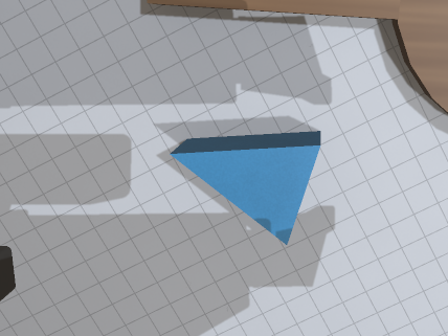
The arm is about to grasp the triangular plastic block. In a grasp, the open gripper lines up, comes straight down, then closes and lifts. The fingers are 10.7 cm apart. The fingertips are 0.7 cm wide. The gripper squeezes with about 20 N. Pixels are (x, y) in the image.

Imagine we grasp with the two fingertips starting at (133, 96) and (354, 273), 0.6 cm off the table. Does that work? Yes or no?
Yes
